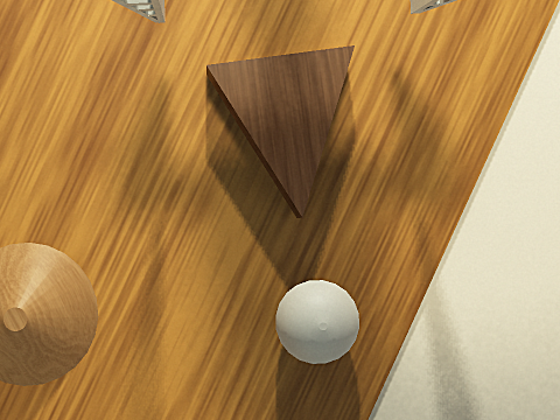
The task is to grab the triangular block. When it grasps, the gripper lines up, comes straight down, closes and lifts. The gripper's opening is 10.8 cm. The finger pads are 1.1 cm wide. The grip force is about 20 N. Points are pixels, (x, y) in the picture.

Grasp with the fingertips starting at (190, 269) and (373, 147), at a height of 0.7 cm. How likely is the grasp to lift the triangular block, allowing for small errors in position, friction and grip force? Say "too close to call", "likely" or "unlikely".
too close to call
